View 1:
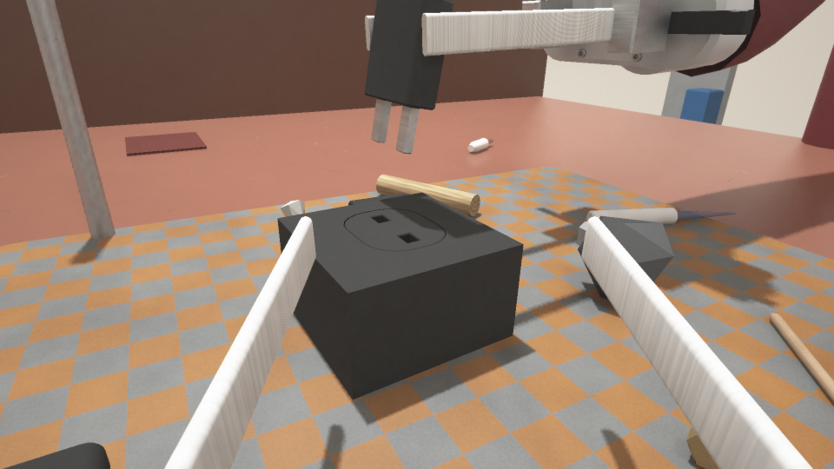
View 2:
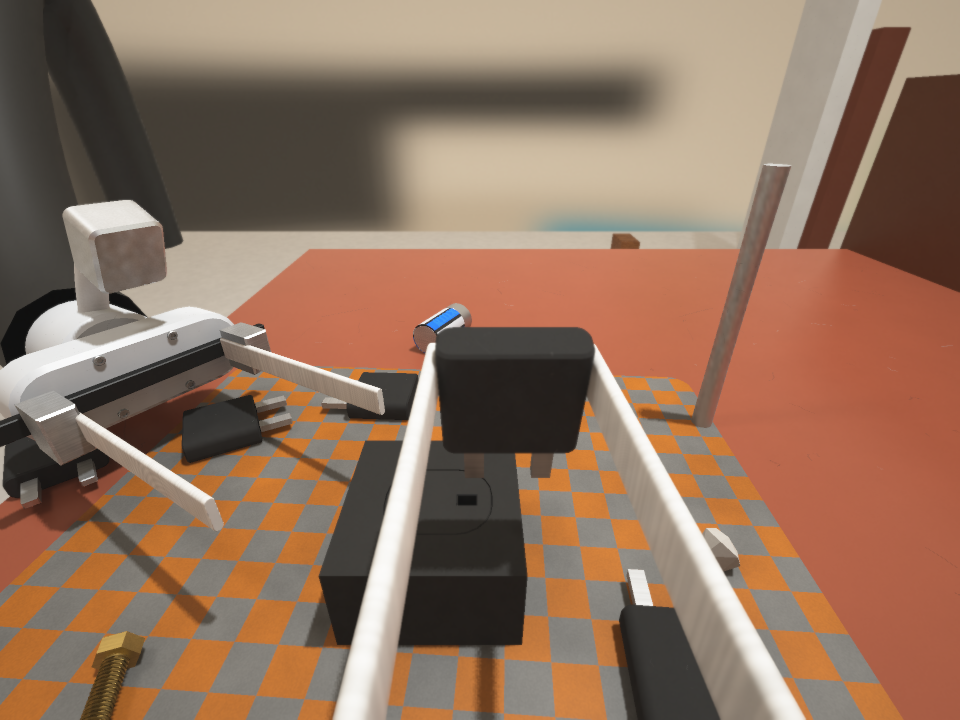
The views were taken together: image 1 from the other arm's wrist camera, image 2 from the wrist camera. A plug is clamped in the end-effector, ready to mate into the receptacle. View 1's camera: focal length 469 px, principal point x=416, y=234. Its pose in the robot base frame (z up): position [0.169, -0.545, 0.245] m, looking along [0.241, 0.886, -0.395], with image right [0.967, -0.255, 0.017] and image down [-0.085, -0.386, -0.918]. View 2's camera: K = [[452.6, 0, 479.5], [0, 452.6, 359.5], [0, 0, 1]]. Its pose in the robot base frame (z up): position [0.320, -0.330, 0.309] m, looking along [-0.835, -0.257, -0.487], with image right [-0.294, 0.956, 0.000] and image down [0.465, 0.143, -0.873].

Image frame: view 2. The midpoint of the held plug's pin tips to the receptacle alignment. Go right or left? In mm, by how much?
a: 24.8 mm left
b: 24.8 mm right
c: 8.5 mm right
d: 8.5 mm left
a
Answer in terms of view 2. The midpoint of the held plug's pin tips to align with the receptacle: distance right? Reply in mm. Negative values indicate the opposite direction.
-24.8
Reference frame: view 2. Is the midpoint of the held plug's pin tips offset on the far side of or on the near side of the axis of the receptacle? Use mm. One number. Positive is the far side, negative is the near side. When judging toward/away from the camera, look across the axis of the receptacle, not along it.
-13.1
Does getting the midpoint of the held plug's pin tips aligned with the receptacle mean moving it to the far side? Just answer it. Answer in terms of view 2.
yes
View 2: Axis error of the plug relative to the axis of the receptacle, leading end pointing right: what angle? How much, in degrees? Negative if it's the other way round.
+0.5
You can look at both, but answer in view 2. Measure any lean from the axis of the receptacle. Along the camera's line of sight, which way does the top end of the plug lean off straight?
Toward the camera
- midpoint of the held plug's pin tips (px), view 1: x=390, y=146
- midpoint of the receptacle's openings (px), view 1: x=393, y=227
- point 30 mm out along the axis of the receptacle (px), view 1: x=393, y=150
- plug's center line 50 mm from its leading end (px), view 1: x=410, y=17
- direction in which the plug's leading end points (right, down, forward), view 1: [-0.17, 0.94, 0.30]
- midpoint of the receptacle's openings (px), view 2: x=438, y=499
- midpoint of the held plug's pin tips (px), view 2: x=507, y=473
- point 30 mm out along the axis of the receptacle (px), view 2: x=434, y=438
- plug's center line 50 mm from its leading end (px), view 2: x=513, y=359
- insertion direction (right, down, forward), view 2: [0.00, 0.87, 0.49]
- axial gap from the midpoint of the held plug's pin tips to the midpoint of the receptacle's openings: 25.0 mm
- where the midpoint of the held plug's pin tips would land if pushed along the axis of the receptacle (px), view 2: x=505, y=525
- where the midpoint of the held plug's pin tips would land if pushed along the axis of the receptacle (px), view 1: x=390, y=203
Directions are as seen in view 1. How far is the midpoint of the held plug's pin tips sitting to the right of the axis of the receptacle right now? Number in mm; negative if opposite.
-1.3
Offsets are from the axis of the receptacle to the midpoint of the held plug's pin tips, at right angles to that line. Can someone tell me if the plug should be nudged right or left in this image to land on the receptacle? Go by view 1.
It should be nudged right.
